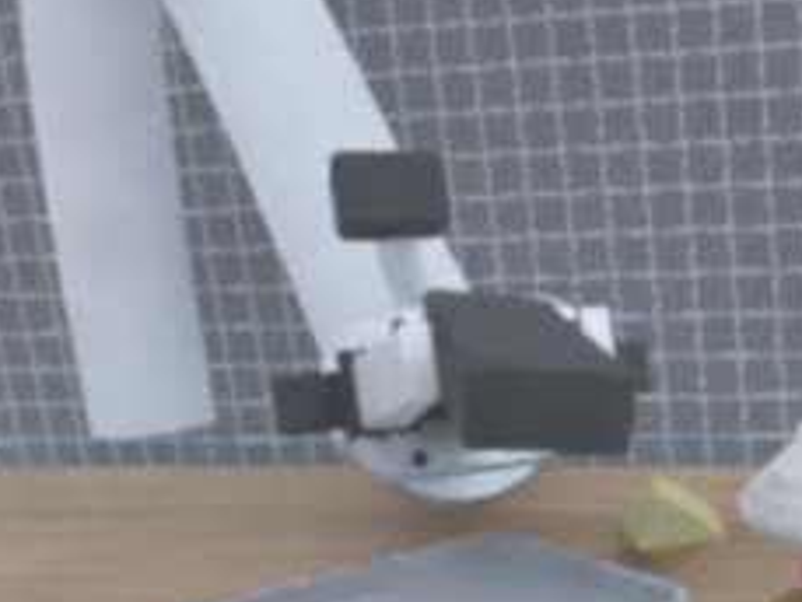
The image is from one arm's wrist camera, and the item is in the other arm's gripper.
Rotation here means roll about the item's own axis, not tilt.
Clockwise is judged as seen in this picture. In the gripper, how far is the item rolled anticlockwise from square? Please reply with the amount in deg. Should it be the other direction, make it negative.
-11
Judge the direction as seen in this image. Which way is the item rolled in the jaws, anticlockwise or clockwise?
Clockwise
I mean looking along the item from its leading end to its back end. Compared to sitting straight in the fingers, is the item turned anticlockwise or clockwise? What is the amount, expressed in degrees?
11° clockwise
